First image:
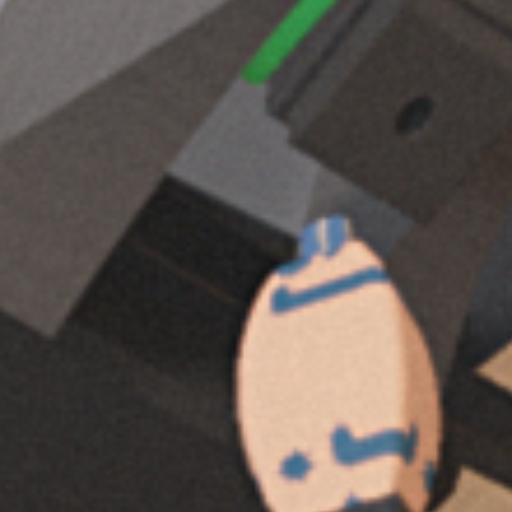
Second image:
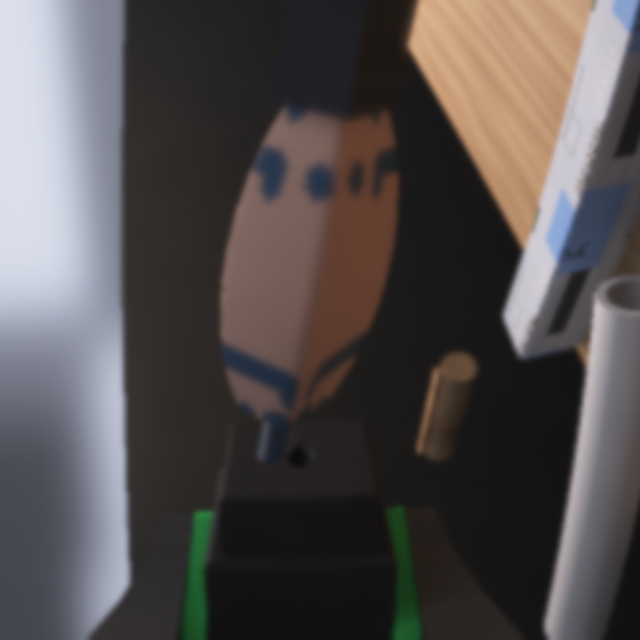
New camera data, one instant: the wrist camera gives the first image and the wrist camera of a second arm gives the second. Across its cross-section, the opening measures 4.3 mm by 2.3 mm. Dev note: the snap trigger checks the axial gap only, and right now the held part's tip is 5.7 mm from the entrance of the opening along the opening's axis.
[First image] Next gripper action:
Tilt the held part's rear end 3.4° left and 12.5° to the near side, pivoting on its leading end. Roll it 31.1° counterclockwise, as seen from its rear end. Shift the held part 7.2 mm right and 6.6 mm to the near side. Then slide it straight in.
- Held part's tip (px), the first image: x=324, y=228
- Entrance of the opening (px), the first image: x=414, y=118
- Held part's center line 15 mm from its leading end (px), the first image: x=336, y=373
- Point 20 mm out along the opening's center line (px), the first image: x=426, y=251
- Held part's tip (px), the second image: x=276, y=451
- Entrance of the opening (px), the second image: x=298, y=456
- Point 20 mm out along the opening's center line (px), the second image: x=294, y=253
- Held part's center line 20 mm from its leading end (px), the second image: x=318, y=225
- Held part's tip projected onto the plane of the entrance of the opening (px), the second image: x=277, y=509
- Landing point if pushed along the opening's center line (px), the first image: x=325, y=193
